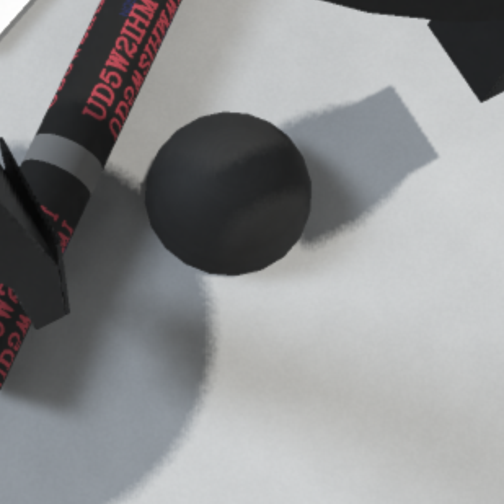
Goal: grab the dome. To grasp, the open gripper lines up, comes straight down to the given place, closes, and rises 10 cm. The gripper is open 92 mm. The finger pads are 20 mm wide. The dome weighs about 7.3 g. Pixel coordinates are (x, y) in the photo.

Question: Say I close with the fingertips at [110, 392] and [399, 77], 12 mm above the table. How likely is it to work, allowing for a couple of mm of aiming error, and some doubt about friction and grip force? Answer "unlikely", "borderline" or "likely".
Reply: borderline
